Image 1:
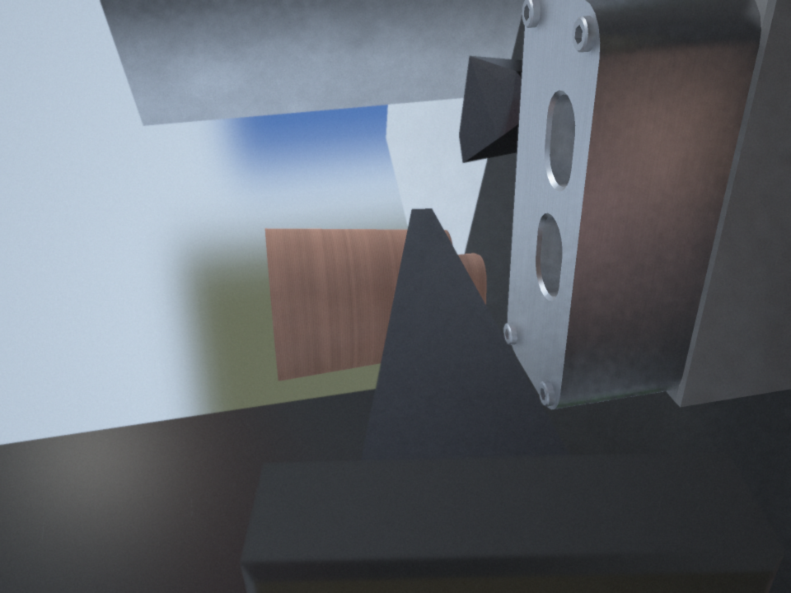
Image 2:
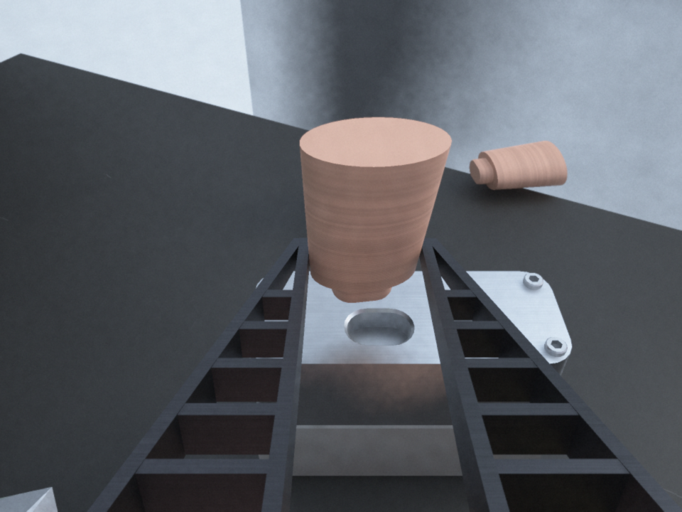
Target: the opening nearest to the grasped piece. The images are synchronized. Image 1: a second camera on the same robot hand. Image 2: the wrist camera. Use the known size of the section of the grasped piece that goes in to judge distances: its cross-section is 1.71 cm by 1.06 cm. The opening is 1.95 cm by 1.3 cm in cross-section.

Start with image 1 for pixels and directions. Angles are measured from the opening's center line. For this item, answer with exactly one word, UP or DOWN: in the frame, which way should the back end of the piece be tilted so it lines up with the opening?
DOWN

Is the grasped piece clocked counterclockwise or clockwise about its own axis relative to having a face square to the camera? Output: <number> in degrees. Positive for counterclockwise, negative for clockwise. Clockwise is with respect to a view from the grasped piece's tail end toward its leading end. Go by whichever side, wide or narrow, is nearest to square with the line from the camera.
-20

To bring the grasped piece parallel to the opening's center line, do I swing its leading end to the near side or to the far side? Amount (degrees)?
1° to the near side

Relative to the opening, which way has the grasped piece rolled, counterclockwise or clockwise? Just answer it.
Counterclockwise

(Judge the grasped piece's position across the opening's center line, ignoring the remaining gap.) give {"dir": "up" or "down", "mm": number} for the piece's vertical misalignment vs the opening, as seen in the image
{"dir": "down", "mm": 5.3}

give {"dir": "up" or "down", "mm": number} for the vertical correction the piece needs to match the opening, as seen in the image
{"dir": "up", "mm": 5.3}

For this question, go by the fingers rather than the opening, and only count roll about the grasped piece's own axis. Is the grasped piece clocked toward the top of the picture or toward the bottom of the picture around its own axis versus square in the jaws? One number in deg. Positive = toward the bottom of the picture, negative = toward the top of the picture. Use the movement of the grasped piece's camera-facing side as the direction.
-11

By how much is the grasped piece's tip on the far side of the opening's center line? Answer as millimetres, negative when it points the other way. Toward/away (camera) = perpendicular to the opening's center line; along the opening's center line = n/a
+2.4

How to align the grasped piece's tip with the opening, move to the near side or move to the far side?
Near side
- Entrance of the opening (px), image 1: (548, 257)
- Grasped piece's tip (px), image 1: (479, 289)
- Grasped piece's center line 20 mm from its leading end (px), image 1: (395, 296)
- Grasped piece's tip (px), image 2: (361, 288)
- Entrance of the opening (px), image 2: (379, 326)
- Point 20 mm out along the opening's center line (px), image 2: (382, 278)
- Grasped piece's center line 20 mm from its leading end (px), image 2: (367, 234)
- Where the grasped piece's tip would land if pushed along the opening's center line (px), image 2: (360, 327)
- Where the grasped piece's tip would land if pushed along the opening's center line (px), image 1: (547, 280)

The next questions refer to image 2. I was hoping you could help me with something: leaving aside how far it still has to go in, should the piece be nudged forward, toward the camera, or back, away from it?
back
